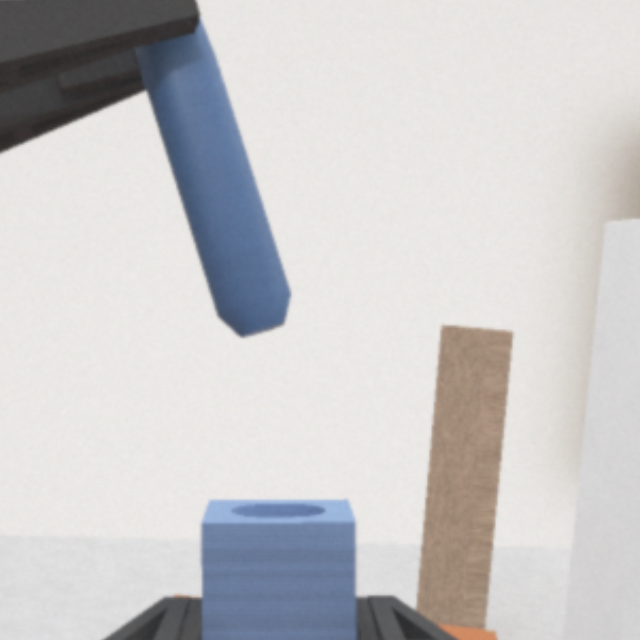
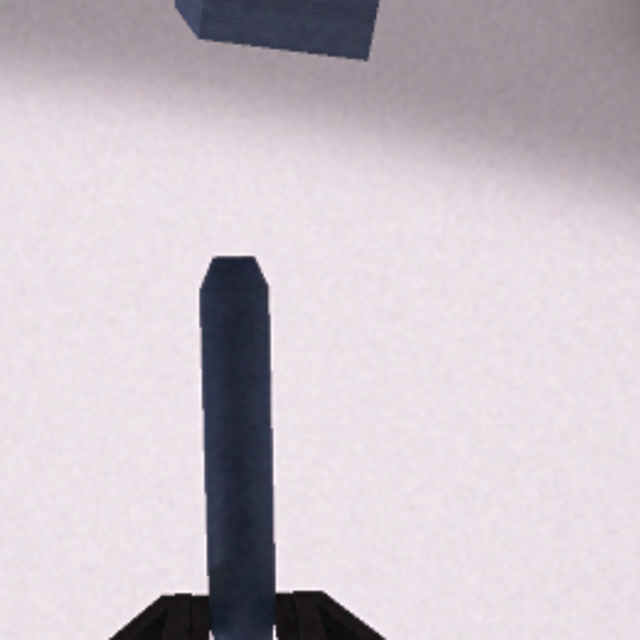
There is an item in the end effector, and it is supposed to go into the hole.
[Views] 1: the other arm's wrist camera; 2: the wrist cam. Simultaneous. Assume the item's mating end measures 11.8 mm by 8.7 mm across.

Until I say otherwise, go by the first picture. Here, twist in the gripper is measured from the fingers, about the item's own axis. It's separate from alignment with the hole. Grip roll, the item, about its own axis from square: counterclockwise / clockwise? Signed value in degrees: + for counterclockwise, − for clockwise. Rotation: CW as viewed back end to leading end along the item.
3
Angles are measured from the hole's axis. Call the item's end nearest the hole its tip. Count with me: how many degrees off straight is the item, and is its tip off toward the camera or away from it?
8 degrees, toward the camera.
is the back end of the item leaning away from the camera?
yes
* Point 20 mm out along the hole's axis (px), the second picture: (239, 195)
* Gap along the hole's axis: 27.3 mm
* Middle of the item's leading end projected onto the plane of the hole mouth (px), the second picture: (269, 35)
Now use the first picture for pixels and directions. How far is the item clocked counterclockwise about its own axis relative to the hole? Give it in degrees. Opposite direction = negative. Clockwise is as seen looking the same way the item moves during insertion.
13
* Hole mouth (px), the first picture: (278, 510)
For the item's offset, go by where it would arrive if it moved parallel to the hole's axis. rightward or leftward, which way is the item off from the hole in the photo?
leftward
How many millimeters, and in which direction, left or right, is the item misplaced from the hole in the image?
2.3 mm, left
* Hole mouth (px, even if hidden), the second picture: (265, 32)
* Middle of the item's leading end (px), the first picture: (262, 330)
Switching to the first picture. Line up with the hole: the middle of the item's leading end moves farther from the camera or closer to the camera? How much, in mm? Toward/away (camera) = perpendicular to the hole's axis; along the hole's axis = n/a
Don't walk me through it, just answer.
0.0 mm
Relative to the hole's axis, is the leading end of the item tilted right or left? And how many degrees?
Right, 17 deg
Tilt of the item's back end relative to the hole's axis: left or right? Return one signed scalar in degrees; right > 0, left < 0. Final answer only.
-17
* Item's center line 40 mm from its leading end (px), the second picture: (241, 565)
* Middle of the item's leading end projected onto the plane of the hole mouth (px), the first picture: (263, 510)
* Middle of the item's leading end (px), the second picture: (233, 256)
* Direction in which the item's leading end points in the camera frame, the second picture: [-0.03, -0.99, -0.15]
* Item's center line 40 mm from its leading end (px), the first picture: (183, 79)
